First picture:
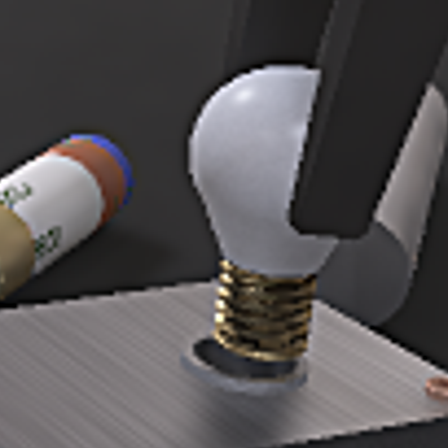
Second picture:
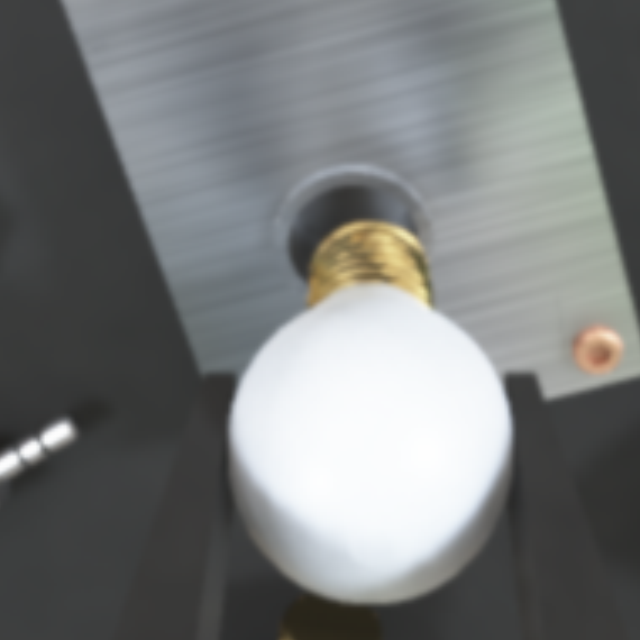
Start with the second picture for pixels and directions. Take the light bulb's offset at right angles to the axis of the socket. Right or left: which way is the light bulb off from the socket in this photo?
It's off to the right.

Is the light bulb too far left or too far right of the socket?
right

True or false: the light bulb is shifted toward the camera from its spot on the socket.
False

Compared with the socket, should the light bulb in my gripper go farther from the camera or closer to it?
It should go closer to the camera.

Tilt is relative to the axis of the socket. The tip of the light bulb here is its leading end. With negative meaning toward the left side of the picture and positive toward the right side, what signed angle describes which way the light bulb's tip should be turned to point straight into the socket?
-2°

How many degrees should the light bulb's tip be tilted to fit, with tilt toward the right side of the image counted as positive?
-2°
